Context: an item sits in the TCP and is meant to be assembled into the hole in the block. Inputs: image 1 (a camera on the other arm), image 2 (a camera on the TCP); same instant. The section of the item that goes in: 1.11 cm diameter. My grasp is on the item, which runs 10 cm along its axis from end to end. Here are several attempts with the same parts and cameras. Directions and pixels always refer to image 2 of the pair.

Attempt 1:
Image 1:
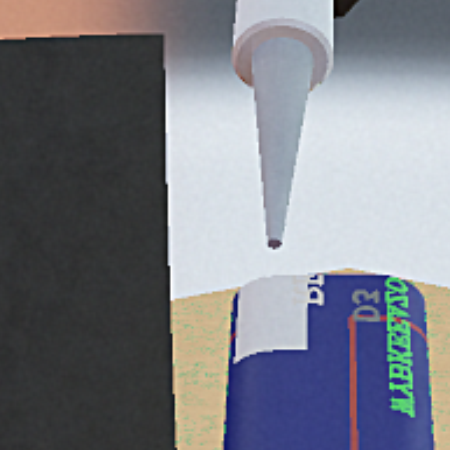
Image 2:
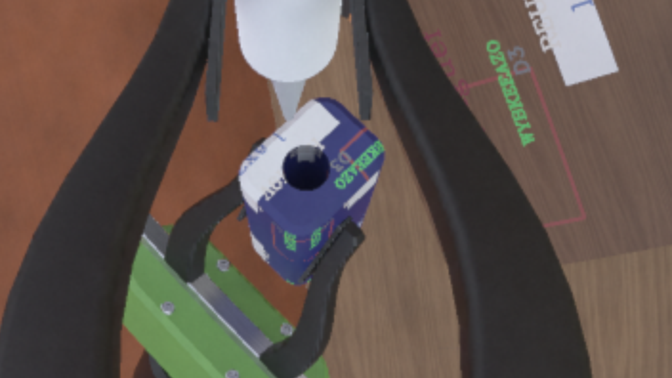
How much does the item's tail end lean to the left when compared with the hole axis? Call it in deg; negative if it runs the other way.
0

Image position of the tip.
(289, 116)

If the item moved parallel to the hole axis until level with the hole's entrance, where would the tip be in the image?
(289, 141)

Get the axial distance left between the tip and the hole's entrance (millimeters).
20 mm

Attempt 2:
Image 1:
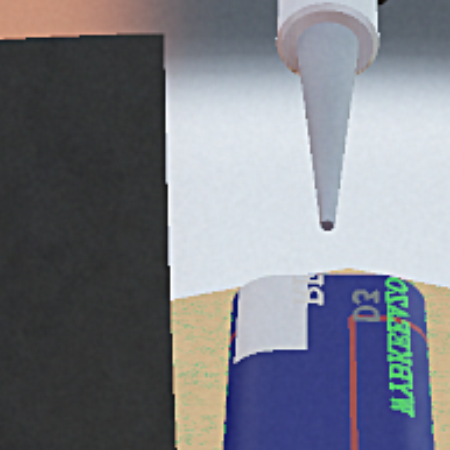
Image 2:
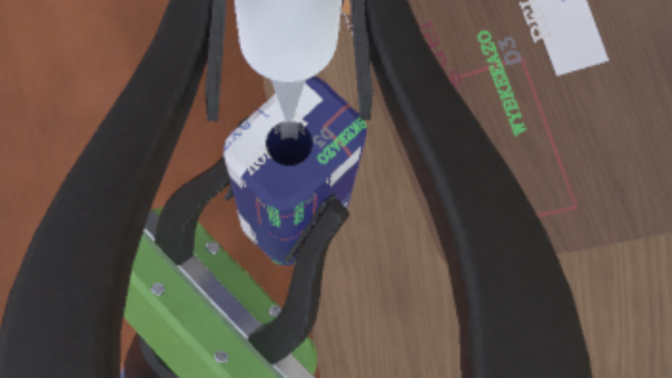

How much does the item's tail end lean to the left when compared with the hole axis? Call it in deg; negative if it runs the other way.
0

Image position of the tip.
(289, 116)

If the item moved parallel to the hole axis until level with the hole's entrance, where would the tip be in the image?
(289, 143)

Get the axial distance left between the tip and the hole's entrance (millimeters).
22 mm

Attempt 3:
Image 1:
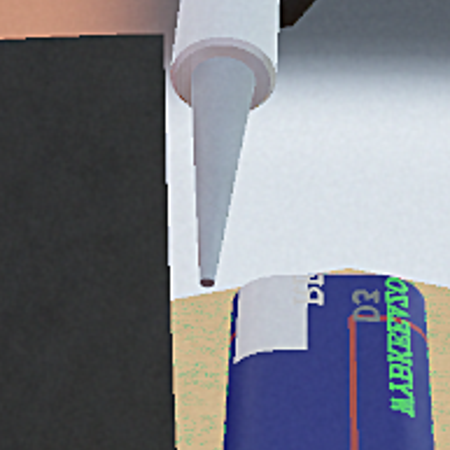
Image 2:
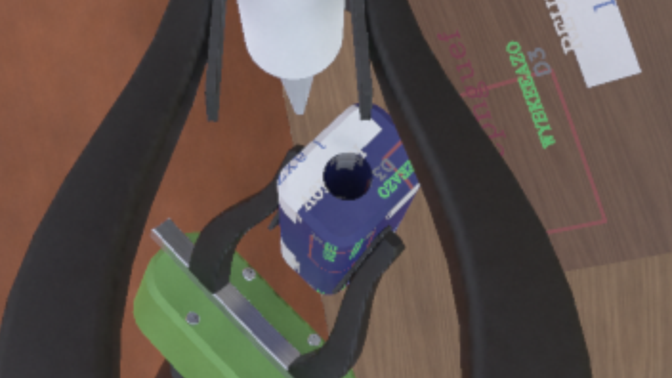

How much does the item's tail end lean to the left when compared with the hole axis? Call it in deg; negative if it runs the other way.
2

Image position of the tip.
(299, 110)

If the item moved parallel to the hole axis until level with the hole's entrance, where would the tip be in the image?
(299, 124)

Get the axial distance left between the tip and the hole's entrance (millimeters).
11 mm

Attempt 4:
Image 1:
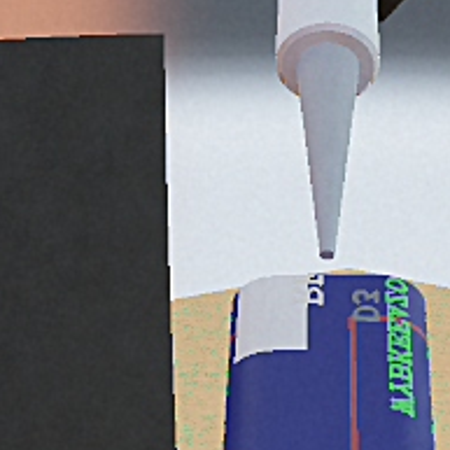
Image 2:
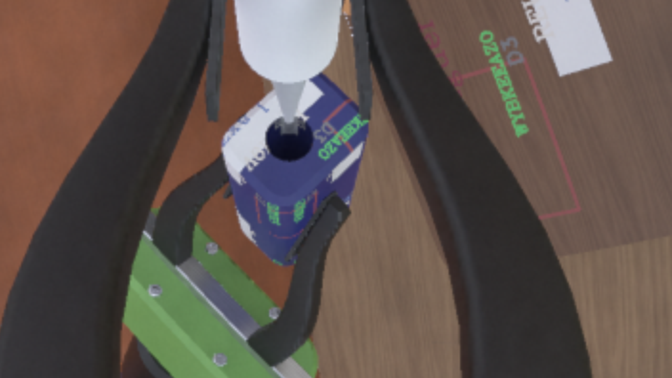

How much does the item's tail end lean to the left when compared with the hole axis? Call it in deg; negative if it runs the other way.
0

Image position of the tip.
(289, 118)

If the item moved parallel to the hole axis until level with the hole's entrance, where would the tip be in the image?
(289, 138)

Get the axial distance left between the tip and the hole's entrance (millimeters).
15 mm

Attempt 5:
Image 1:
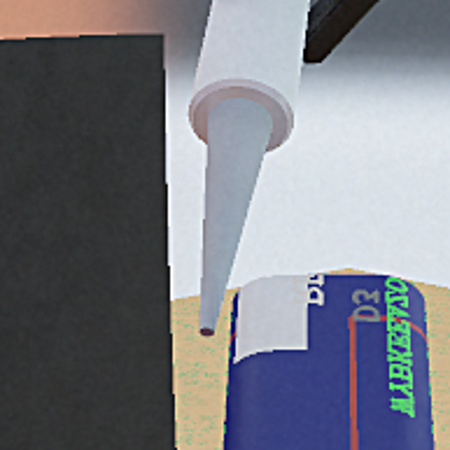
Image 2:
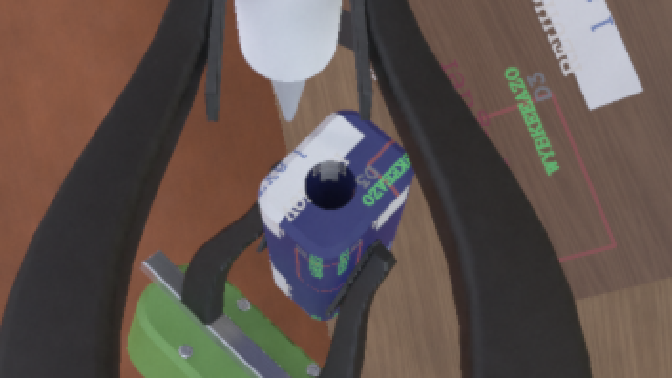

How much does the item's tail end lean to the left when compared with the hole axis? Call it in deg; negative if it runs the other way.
-1

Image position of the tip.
(289, 116)

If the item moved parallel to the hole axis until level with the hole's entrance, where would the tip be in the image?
(289, 123)

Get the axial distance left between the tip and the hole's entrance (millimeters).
4 mm

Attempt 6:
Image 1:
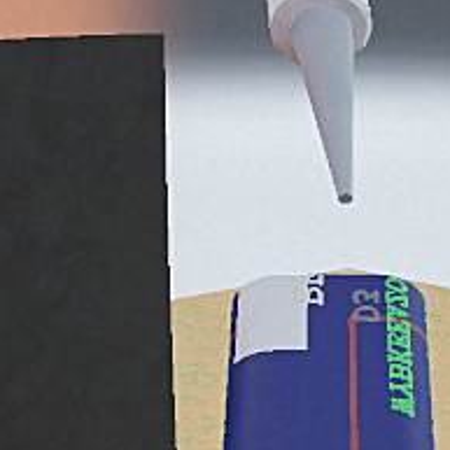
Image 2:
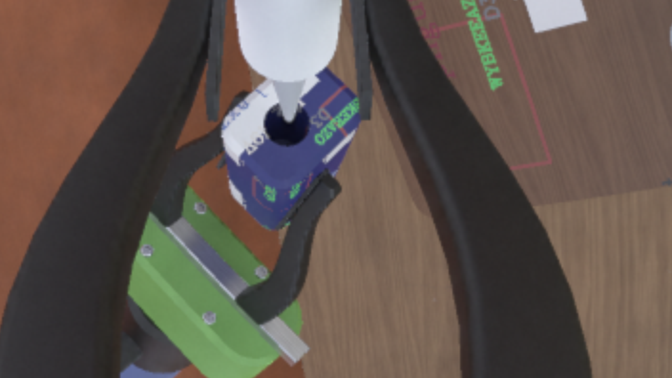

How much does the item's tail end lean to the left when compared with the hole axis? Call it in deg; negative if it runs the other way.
2

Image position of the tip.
(289, 116)

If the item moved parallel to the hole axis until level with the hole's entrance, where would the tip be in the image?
(285, 139)

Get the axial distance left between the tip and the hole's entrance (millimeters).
24 mm
